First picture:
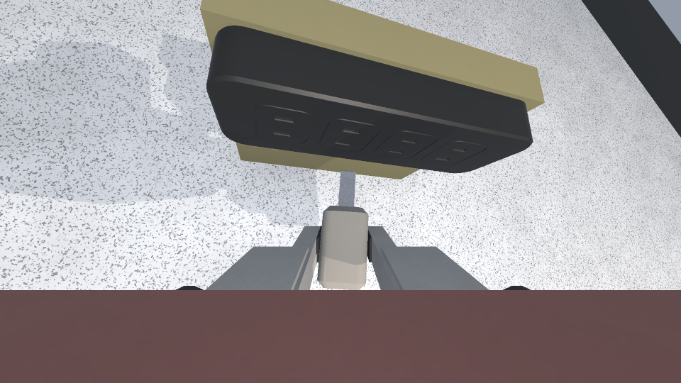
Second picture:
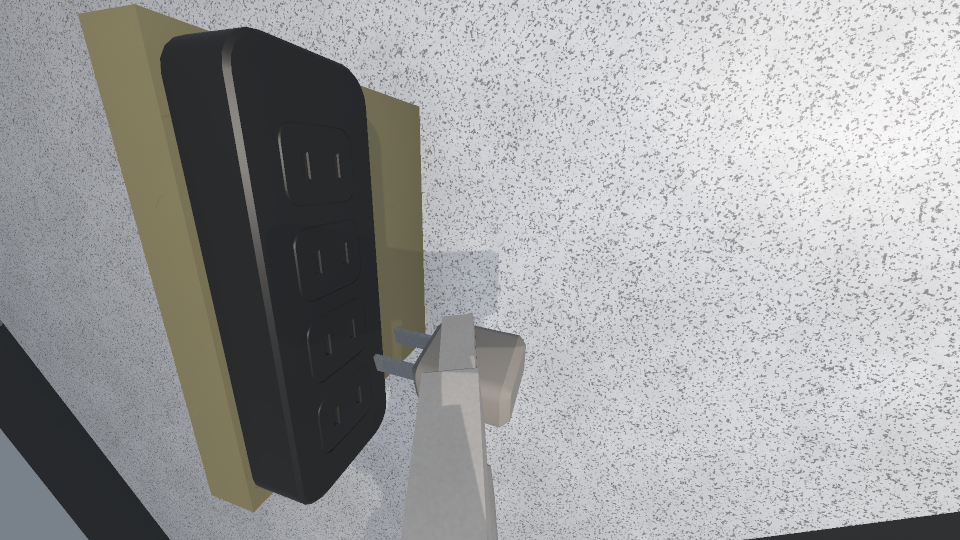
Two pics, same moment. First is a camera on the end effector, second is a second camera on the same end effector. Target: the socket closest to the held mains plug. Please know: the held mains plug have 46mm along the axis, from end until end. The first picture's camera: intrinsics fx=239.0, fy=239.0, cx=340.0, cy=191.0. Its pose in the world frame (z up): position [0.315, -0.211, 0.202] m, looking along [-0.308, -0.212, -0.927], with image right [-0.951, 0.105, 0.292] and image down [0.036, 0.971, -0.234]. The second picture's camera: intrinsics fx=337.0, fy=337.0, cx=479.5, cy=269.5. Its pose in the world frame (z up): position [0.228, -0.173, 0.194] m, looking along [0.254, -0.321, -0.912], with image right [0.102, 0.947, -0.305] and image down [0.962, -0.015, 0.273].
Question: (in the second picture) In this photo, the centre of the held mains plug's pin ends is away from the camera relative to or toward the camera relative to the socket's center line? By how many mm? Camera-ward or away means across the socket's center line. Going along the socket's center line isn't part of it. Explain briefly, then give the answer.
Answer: The second picture: tip at (386, 347), socket at (340, 337)
The first picture: tip at (347, 176), socket at (347, 137)
Let g be the gap along the axis, d the offset away from the second picture's camera, and s the offset downward in the second picture
s ≈ 0.3 mm
In the second picture it looks 14.9 mm out along the axis: 0.8 g + 0.6 d = 14.9
In the first picture it looks 0.3 mm across the axis (right is positive): -0.79 d - 0.61 s = 0.3
Solving: g = 19.1 mm, d = -0.6 mm
So: toward, 0.6 mm
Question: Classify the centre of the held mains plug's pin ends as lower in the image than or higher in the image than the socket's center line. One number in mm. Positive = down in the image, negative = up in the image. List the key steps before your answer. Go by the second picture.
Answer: Tip at (386, 347), socket at (340, 337)
Gap along the axis ≈ 19.0 mm
Pushed straight in, it lands at (339, 338)
Its miss has a component of 0.9 px down in the image
Scale that way ≈ 2.94 px/mm
Offset = 0.9 / 2.94 = 0.3 mm
So: 0.3
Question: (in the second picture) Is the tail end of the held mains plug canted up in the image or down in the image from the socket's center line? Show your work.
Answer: Tip at (386, 347)
30 mm back along its center line: (469, 368)
If it were straight, that would be at (469, 364)
The difference has a component of 4.1 px down in the image
At about 3.32 px/mm, that's 4.1 / 3.32 = 1.2 mm
Its tail end leans asin(1.2 / 30) = 2° that way, so its tip points up in the image
So: down
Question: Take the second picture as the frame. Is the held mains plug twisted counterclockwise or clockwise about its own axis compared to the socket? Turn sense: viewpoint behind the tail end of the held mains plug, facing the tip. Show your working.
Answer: Across its tip, its midline runs from (374, 363) to (396, 333)
Matched to the socket, that would run from (373, 358) to (397, 338)
So it's rolled about 17° counterclockwise
So: counterclockwise
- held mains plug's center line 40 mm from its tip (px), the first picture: (341, 271)
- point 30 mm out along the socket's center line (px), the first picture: (346, 200)
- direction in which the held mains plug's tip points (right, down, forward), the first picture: [0.07, -0.96, 0.27]
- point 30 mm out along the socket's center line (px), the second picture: (416, 352)
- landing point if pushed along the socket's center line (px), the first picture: (348, 137)
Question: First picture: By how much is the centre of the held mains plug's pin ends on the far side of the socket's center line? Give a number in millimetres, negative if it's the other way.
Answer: -0.7
